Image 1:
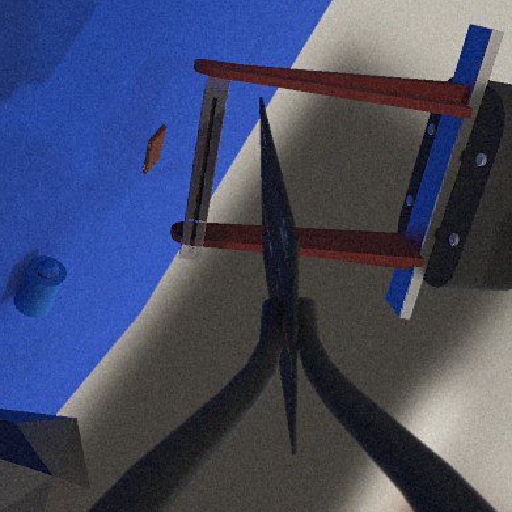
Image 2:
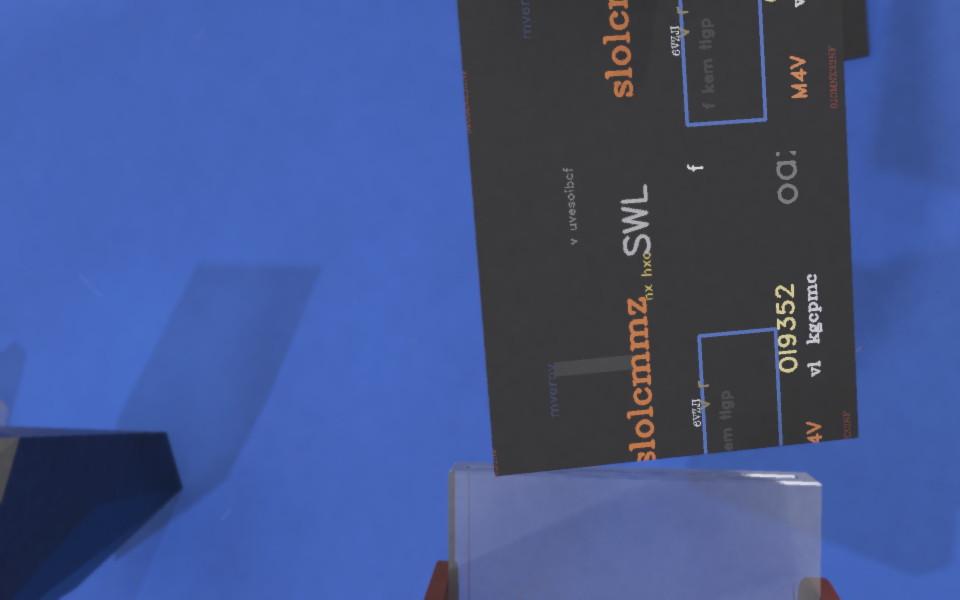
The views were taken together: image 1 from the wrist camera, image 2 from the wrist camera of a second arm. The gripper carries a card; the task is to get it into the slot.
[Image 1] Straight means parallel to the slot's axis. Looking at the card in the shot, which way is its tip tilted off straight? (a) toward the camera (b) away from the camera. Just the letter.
a
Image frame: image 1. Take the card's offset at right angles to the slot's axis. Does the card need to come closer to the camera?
No.
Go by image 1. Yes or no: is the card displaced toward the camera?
Yes
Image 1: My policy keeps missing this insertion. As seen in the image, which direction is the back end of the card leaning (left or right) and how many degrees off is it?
Right, 4.0 degrees
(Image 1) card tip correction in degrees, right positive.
4.0
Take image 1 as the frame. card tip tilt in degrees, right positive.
-4.0
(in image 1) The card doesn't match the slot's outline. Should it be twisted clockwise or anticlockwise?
clockwise
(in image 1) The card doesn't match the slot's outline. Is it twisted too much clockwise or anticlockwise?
anticlockwise
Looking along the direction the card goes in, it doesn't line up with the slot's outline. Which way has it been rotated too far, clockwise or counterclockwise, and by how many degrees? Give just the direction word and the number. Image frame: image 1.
counterclockwise 11.9
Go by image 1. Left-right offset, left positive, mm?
-19.3 mm
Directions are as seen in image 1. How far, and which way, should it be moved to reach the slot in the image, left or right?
19.3 mm left
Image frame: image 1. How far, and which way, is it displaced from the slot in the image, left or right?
19.3 mm right
